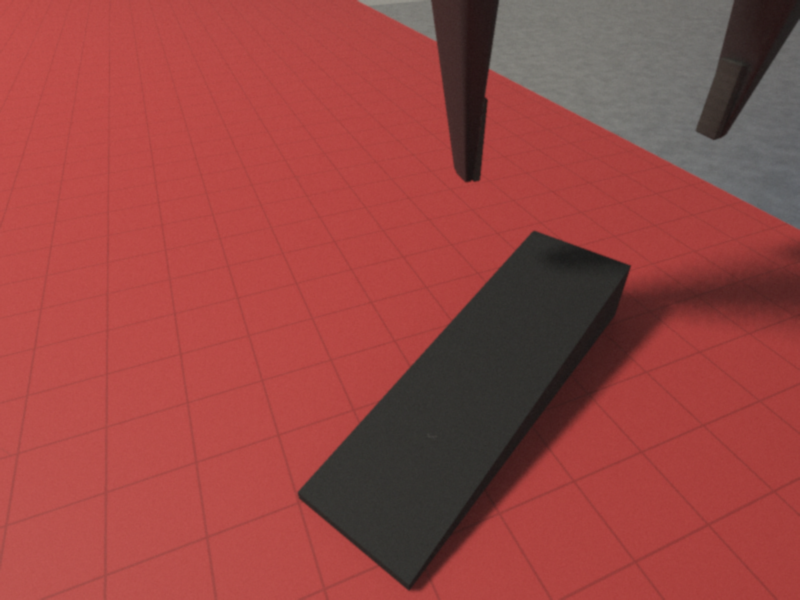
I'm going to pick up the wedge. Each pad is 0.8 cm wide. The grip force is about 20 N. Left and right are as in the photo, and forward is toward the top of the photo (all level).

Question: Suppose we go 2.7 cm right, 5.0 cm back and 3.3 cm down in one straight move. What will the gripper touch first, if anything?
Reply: Nothing
